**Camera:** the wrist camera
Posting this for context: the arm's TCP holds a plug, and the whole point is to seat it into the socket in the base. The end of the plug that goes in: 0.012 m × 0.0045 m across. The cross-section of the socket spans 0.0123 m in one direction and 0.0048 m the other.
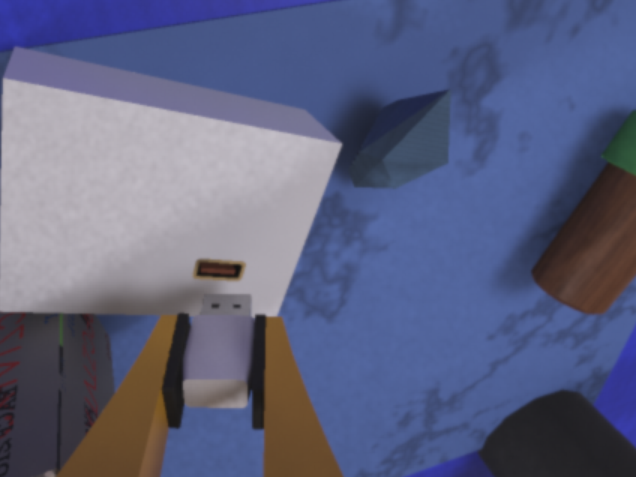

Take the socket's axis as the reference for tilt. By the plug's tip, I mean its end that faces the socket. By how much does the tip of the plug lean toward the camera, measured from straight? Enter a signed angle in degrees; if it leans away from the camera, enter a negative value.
-11°
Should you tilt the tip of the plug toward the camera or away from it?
toward
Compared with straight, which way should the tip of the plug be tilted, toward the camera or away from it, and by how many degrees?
Toward the camera, 11°
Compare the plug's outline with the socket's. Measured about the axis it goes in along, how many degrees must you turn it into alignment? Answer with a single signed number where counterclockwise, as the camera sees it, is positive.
-16 degrees
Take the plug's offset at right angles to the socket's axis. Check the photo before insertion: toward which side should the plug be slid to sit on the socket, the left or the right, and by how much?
The right, 0.8 mm
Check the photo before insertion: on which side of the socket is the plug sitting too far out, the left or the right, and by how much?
The left, 0.8 mm
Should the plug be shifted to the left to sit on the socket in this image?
No
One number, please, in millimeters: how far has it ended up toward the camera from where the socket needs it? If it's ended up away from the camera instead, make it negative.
-2.4 mm
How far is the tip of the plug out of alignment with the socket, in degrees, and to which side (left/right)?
16 degrees, right
